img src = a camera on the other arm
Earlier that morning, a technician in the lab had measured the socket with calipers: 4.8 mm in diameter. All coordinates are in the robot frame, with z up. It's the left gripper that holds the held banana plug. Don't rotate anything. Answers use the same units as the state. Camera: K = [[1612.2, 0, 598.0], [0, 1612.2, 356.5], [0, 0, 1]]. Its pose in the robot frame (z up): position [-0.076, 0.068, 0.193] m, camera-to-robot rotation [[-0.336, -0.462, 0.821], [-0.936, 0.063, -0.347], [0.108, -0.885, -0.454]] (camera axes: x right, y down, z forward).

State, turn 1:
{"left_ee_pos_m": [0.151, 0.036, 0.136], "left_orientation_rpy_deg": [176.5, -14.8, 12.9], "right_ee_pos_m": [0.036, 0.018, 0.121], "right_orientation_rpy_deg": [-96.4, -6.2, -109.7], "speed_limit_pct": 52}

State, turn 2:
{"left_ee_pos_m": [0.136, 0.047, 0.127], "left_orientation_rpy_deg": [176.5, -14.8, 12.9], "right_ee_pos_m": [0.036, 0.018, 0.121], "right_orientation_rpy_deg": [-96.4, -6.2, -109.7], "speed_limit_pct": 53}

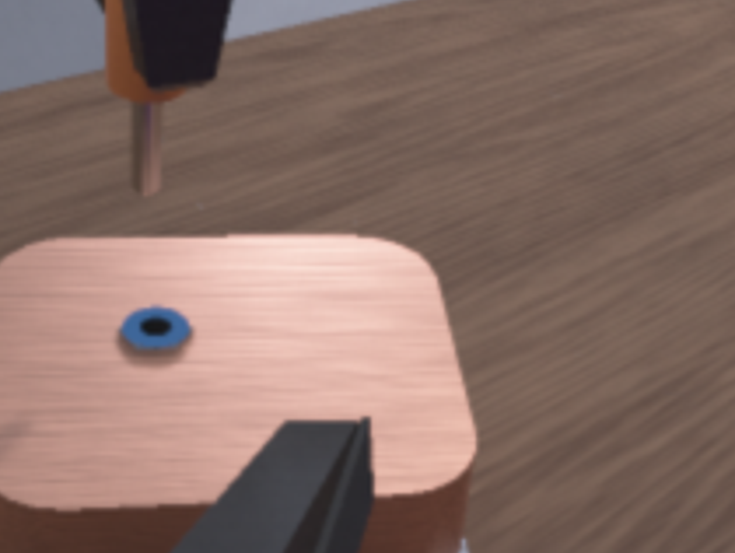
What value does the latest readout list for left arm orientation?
[176.5, -14.8, 12.9]

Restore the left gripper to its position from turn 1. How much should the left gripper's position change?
[0.015, -0.011, 0.009]

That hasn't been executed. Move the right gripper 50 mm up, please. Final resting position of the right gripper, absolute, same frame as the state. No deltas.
[0.036, 0.018, 0.171]

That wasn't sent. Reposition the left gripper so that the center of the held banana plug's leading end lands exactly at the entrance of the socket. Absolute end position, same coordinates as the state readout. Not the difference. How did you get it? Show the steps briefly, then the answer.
Now at [0.136, 0.047, 0.127]
Move by [0.005, -0.001, -0.024]
x: 0.136 + 0.005 = 0.141
y: 0.047 - 0.001 = 0.046
z: 0.127 - 0.024 = 0.103
Answer: [0.141, 0.046, 0.103]
